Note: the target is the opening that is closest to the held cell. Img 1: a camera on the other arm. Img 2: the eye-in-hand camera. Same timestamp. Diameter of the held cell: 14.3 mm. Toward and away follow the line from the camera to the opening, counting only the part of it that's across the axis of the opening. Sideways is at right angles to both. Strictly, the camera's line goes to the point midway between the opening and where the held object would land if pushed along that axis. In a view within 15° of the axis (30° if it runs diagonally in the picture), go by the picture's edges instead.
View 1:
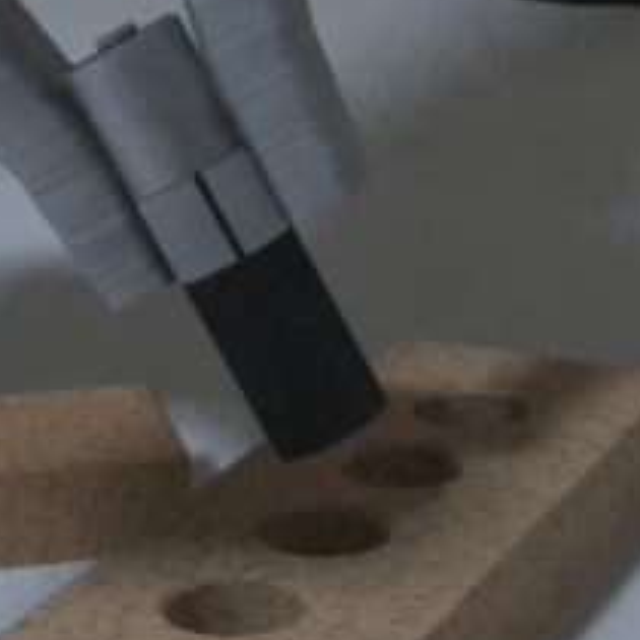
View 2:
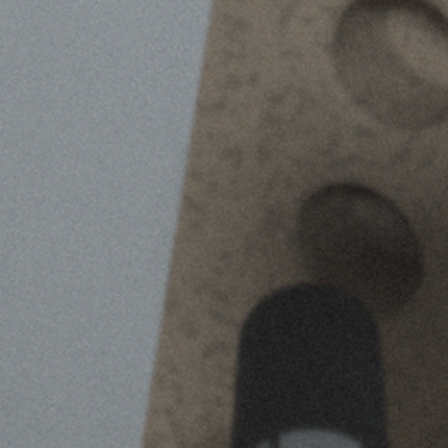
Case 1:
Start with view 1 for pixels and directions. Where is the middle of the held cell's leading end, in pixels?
(334, 431)
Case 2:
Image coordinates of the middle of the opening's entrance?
(324, 528)
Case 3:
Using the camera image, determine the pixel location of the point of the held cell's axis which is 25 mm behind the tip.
(229, 240)
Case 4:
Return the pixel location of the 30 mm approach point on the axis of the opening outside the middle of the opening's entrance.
(322, 276)
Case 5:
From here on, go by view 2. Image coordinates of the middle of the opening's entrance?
(355, 253)
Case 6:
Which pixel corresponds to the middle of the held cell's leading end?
(309, 344)
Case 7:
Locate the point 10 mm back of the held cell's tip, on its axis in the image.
(309, 405)
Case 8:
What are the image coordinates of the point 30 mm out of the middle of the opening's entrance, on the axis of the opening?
(199, 408)
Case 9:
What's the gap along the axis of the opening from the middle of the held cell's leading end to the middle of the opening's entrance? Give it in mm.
10.0 mm
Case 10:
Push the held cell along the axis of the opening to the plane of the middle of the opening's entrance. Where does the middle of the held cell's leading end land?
(354, 296)
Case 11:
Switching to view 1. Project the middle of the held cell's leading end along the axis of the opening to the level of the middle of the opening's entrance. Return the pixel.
(335, 512)
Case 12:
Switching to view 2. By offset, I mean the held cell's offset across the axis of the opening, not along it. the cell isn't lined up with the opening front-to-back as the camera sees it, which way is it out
back, away from the camera
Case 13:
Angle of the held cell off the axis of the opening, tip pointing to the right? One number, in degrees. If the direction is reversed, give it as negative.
-22.7
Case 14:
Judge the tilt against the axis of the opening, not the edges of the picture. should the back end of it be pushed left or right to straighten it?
left
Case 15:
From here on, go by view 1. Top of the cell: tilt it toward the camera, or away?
Toward
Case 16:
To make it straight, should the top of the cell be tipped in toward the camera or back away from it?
It should be tipped 7.7 degrees in toward the camera.
